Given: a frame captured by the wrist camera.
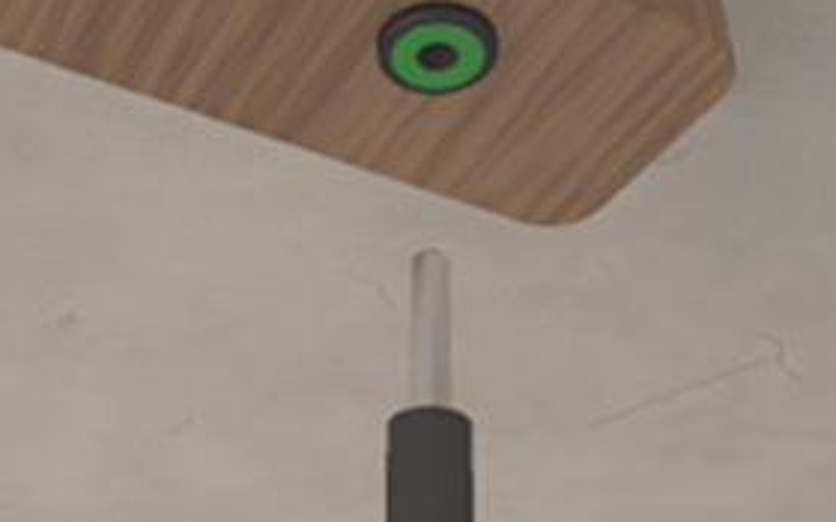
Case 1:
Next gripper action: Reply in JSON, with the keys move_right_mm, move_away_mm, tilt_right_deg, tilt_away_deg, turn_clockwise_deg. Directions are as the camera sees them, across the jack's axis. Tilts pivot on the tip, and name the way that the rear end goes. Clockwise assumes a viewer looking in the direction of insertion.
{"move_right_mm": 1.9, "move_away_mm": -1.5, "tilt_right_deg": 2, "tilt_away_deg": -2, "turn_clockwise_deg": 0}
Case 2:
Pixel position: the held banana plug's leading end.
(429, 257)
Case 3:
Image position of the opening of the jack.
(437, 56)
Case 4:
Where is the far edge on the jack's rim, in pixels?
(438, 72)
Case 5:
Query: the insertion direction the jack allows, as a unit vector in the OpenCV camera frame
[-0.04, -0.81, 0.58]
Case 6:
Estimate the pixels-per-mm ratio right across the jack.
9.6
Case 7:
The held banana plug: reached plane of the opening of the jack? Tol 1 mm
No
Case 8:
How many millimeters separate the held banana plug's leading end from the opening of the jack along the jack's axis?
25 mm
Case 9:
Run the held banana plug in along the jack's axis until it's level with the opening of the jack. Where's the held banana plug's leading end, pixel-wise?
(420, 67)
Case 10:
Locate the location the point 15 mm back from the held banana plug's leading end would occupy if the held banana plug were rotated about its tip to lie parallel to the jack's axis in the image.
(436, 393)
